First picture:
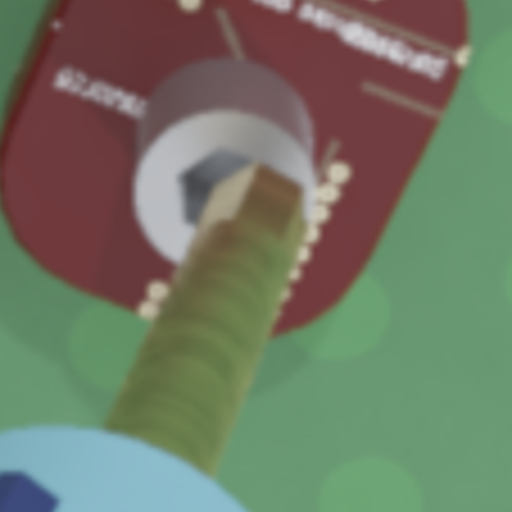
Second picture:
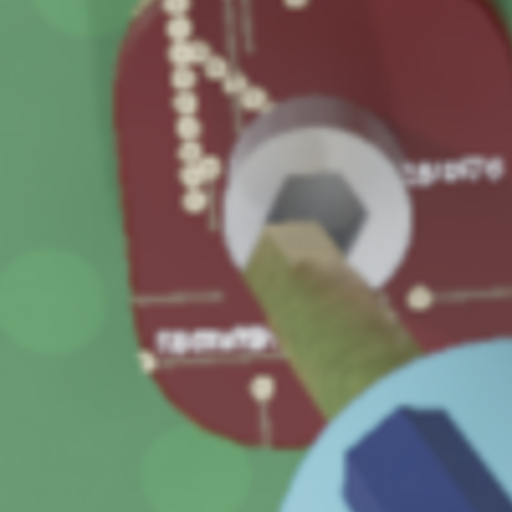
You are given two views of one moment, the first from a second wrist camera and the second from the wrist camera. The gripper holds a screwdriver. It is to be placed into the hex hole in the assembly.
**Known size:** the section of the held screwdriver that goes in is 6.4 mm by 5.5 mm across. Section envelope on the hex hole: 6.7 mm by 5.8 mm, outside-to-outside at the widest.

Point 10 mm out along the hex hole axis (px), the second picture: (316, 263)
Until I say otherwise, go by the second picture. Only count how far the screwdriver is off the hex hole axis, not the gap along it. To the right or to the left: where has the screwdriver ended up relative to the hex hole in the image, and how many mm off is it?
To the left, 1 mm
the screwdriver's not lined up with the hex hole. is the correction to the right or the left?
to the right
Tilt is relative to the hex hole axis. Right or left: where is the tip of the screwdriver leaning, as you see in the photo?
left
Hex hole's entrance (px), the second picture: (317, 218)
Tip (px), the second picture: (291, 266)
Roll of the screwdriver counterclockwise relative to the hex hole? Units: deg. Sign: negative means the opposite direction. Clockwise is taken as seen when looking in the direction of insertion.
-2.3
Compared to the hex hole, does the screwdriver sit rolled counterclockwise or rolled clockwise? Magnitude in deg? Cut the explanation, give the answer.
Clockwise, 2.3 degrees
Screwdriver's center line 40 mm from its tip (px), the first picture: (140, 492)
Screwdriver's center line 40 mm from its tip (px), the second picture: (430, 463)
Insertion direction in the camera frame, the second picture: [-0.10, -0.34, 0.94]
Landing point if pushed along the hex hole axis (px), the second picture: (291, 248)
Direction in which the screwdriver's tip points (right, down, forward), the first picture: [0.27, -0.33, 0.90]
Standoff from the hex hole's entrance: 4 mm
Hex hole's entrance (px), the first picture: (225, 194)
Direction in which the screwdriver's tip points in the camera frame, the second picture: [-0.28, -0.31, 0.91]
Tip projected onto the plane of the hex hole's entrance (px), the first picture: (261, 180)
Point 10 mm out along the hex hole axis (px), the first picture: (227, 265)
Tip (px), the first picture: (263, 207)
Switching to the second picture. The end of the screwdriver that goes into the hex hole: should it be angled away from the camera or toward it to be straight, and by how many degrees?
Toward the camera, 1.7°
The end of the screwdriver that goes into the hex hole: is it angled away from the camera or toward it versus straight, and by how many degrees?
Away from the camera, 1.7°
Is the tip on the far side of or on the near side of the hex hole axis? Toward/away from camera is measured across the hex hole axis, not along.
Far side
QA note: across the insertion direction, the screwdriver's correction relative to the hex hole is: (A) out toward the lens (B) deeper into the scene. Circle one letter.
A
